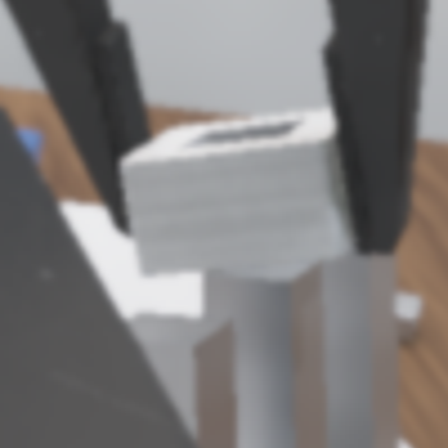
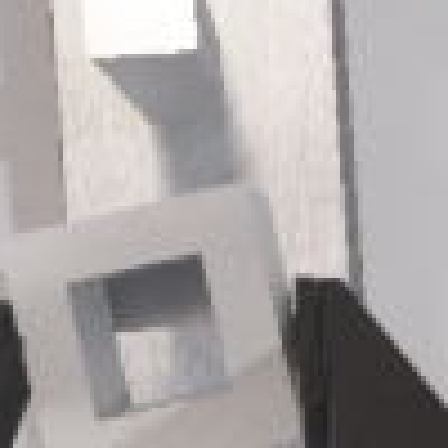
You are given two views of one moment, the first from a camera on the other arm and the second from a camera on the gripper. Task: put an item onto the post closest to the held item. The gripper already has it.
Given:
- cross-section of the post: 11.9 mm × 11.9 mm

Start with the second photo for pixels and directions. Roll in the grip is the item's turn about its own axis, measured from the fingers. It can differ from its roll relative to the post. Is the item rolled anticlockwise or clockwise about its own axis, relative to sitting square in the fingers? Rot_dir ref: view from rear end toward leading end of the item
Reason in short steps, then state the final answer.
Across its leading end, its midline runs from (153, 214) to (204, 444)
Square in the fingers, that would run from (170, 211) to (187, 447)
So it's rolled about 9° anticlockwise
=> anticlockwise
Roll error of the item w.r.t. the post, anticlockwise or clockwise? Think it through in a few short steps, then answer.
Across its leading end, its midline runs from (153, 214) to (204, 444)
Matched to the post, that would run from (170, 211) to (187, 447)
So it's rolled about 9° anticlockwise
=> anticlockwise
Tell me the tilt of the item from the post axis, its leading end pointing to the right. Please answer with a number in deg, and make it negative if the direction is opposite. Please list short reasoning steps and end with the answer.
Leading end at (179, 329)
10 mm back along its center line: (157, 334)
If it were straight, that would be at (170, 333)
The difference has a component of 12.8 px to the left
At about 10.02 px/mm, that's 12.8 / 10.02 = 1.3 mm
Its rear end leans asin(1.3 / 10) = 7° that way, so its leading end points to the right
=> 7
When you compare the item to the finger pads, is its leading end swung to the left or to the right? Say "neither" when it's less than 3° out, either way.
right
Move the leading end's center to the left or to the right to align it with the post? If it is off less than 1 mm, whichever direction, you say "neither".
left
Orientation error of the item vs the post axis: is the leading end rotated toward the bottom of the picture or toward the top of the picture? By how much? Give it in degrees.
1° up
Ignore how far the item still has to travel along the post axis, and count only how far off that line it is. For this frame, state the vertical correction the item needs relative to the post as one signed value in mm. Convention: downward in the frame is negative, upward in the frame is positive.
+5.8 mm
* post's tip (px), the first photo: (262, 266)
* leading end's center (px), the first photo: (261, 245)
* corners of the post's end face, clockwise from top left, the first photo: (200, 274), (235, 253), (322, 258), (289, 280)
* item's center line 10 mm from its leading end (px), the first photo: (248, 166)
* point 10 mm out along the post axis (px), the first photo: (259, 189)
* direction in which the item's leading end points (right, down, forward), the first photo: [0.16, 0.98, 0.09]
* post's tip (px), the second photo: (157, 275)
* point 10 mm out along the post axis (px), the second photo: (147, 274)
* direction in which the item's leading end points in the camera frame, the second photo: [0.15, -0.01, 0.99]
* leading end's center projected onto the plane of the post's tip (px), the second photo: (182, 328)
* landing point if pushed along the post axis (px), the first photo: (262, 278)
